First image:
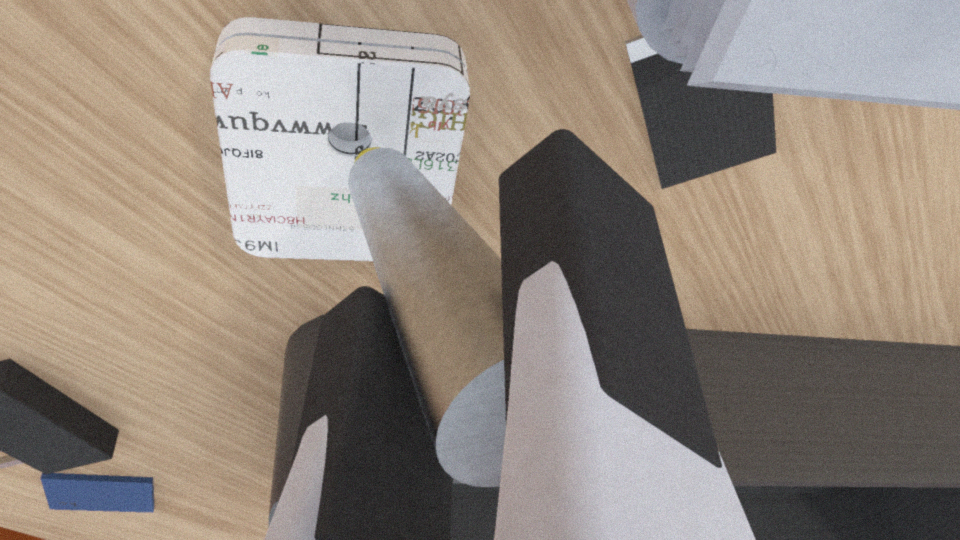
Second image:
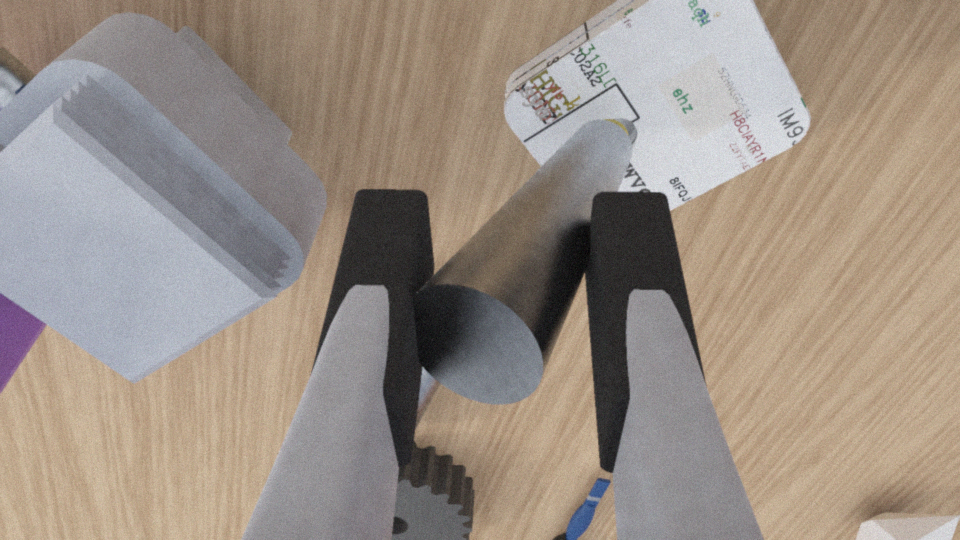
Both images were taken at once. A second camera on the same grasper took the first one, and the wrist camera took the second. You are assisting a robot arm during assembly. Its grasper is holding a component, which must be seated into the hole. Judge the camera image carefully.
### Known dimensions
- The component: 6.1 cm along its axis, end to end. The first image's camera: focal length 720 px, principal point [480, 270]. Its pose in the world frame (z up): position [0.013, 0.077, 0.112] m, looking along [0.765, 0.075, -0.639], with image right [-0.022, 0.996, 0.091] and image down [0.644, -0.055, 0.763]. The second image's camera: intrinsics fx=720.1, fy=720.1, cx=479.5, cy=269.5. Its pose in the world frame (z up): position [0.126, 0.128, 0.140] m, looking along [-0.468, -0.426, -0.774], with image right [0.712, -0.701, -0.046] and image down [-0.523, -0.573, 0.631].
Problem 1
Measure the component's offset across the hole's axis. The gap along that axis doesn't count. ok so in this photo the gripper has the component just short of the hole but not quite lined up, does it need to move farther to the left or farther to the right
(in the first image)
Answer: farther to the left

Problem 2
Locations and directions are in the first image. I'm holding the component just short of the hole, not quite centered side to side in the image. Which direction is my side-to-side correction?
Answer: Leftward.

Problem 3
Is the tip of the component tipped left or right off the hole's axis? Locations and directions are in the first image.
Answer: Left

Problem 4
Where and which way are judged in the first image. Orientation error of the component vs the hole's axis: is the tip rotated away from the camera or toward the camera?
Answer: Away
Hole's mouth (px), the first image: [349, 140]
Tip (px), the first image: [373, 165]
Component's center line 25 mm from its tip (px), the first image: [418, 241]
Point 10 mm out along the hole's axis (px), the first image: [348, 180]
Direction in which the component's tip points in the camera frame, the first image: [-0.36, -0.53, 0.76]
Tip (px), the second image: [610, 135]
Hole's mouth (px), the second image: [618, 136]
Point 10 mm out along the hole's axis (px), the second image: [623, 162]
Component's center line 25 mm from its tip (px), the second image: [566, 202]
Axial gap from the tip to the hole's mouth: 5.9 mm
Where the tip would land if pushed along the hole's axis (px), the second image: [607, 120]
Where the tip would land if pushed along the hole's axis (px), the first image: [373, 142]

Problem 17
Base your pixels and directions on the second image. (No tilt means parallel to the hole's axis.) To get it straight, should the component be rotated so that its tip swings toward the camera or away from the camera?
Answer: Toward the camera

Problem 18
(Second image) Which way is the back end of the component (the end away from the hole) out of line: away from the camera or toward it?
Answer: Toward it
